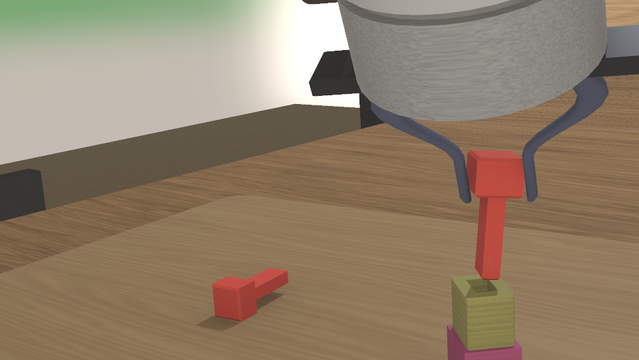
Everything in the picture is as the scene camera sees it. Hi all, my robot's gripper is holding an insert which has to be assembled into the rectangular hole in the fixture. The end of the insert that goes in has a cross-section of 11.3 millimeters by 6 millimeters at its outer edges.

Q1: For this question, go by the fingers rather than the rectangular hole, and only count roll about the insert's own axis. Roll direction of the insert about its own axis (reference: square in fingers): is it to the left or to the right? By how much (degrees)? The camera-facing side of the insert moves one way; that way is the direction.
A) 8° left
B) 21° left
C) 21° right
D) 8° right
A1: C
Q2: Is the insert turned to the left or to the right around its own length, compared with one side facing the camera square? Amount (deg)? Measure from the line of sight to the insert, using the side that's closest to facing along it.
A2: 14° right
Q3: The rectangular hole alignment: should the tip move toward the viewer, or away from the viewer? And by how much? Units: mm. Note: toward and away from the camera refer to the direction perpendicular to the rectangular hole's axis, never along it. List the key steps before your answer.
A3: Tip at (486, 275), rectangular hole at (481, 285)
Gap along the axis ≈ 3.3 mm
Pushed straight in, it lands at (487, 284)
Its miss has a component of 0.8 px away from the viewer
Scale that way ≈ 1.01 px/mm
Offset = 0.8 / 1.01 = 0.8 mm
Final answer: 0.8 mm toward
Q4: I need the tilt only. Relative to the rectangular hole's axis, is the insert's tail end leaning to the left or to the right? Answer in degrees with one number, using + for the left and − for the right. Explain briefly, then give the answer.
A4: Tip at (486, 275)
30 mm back along its center line: (493, 189)
If it were straight, that would be at (484, 189)
The difference has a component of 8.6 px to the right
At about 3.05 px/mm, that's 8.6 / 3.05 = 2.8 mm
Its tail end leans asin(2.8 / 30) = 5° that way, so its tip points to the left
Final answer: -5
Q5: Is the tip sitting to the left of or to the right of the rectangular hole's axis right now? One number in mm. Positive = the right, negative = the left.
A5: +1.8
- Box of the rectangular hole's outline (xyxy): [465, 278, 498, 292]
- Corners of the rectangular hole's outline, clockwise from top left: (465, 280), (487, 278), (498, 290), (475, 292)
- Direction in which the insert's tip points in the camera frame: [-0.03, 0.98, 0.21]
